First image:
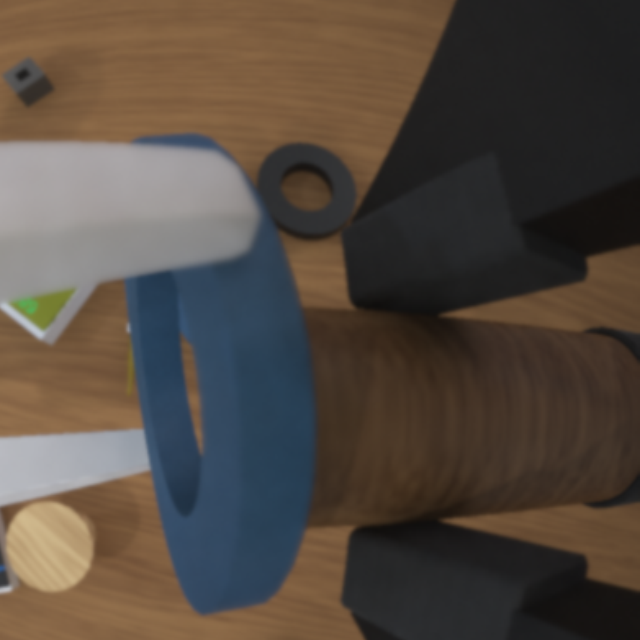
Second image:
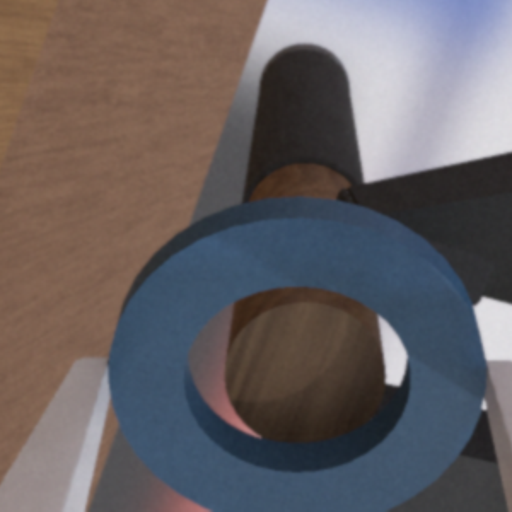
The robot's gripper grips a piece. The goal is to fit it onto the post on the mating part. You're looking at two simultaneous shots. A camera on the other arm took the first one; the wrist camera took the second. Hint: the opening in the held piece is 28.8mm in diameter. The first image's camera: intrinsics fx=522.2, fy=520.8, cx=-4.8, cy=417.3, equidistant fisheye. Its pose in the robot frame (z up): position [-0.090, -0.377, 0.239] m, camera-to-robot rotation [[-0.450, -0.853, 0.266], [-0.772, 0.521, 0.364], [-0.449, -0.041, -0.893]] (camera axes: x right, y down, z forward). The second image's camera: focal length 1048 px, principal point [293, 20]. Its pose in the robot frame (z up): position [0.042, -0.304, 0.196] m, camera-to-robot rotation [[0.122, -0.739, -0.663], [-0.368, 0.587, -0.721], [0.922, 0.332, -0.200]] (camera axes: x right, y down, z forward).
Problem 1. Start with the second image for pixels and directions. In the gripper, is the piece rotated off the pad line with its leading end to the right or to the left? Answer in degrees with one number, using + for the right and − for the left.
0.0
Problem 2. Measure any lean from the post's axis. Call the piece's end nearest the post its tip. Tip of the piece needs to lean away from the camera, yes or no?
Yes
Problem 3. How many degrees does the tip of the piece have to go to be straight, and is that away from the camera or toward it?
8.3°, away from the camera
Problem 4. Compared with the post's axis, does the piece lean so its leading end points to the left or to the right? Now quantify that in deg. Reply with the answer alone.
Left, 0.2°
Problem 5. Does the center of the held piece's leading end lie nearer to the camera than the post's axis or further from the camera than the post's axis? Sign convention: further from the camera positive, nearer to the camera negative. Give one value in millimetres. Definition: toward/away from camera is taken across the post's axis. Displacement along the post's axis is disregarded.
-5.5
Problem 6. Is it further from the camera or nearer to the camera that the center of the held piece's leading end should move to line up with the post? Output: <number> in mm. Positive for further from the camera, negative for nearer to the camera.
5.5
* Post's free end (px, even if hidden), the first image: [258, 417]
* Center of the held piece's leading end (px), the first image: [213, 370]
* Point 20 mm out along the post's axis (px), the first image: [60, 417]
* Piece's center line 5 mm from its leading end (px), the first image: [167, 377]
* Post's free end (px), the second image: [305, 377]
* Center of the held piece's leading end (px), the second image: [297, 355]
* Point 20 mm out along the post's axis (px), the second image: [305, 468]
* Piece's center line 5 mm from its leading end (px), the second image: [297, 381]
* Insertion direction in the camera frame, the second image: [0.01, -0.21, 0.98]
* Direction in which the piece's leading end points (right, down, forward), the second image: [0.01, -0.35, 0.94]
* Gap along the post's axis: 4.1 mm
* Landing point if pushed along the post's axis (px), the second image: [297, 339]
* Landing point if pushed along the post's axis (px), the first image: [250, 371]
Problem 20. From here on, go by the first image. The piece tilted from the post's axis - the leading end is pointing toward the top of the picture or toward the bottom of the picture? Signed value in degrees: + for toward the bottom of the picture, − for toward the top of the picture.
-7.7
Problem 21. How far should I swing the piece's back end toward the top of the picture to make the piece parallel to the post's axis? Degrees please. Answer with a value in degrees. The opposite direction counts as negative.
7.7
